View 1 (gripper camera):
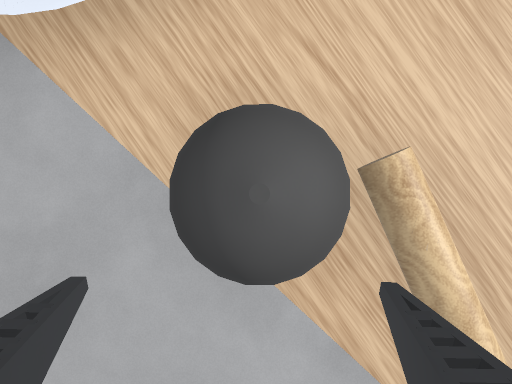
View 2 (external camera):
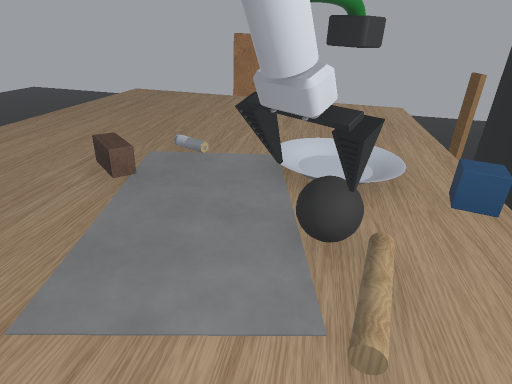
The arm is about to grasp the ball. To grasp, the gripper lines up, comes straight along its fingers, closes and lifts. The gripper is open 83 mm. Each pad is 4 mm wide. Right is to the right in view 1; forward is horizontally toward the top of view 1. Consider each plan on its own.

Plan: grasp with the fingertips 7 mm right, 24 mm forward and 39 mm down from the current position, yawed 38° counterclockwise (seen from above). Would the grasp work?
Yes.

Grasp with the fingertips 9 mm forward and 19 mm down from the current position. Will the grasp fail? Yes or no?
Yes

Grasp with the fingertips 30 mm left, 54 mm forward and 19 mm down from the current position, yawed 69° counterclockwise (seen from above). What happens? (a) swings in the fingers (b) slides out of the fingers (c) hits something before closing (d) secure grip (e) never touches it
e

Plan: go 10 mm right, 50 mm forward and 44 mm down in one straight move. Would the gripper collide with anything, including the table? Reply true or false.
false

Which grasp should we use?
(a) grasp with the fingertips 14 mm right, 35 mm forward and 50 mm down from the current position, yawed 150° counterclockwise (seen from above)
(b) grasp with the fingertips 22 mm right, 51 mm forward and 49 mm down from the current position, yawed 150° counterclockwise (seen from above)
(a)

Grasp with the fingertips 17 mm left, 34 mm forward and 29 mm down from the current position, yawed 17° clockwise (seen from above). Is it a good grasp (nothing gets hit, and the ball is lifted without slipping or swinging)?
No

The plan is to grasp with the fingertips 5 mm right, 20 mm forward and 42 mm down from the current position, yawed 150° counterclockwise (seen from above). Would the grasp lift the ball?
Yes.
